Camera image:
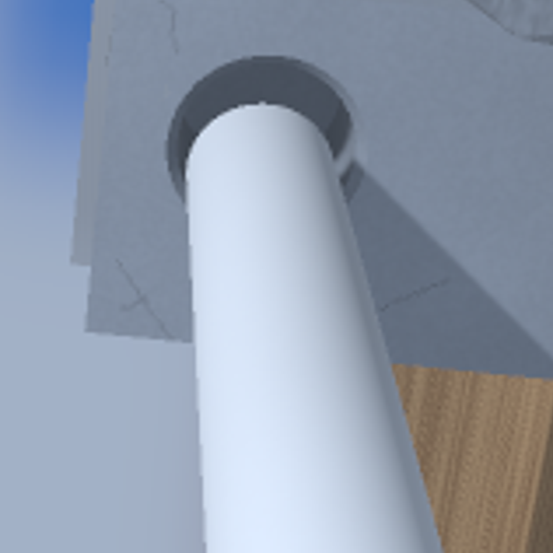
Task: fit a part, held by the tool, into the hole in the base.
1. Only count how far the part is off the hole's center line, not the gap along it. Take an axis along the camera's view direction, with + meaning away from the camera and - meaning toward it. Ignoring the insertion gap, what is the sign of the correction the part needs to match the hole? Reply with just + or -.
-
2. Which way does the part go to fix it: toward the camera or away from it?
Toward the camera, 1.5 mm.
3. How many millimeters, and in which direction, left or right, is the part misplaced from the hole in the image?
0.8 mm, left
